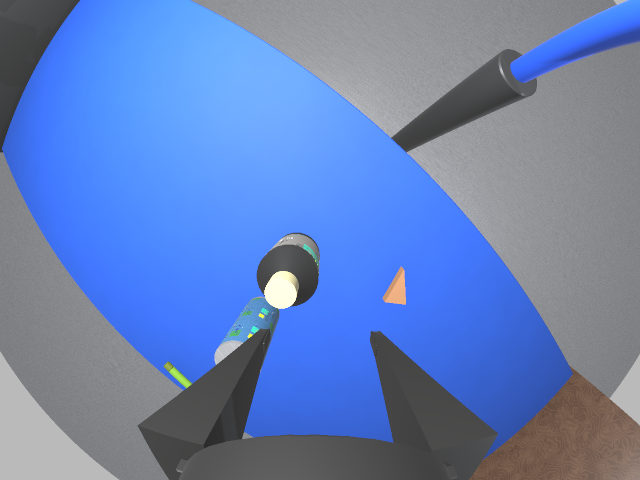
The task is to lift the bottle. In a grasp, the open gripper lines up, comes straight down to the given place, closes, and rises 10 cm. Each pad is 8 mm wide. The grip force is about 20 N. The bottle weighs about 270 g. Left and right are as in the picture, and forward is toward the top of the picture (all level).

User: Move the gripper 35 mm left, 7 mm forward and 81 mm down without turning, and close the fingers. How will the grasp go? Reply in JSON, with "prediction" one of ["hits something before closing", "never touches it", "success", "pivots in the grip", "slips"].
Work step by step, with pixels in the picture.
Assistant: Open fingertips: [249, 283] and [318, 285]
Their height above the table: 129 mm
Way in: clear.
The fingers overlap it by 22 mm from their tips.
Width at the pads: 27 mm
Once gripped, the pads press on it head-on.
Weight: about 270 g
Center of mass: [291, 266], 1 mm horizontally from the middle of where it's gripped
The pads can hold that.
Answer: {"prediction": "success"}
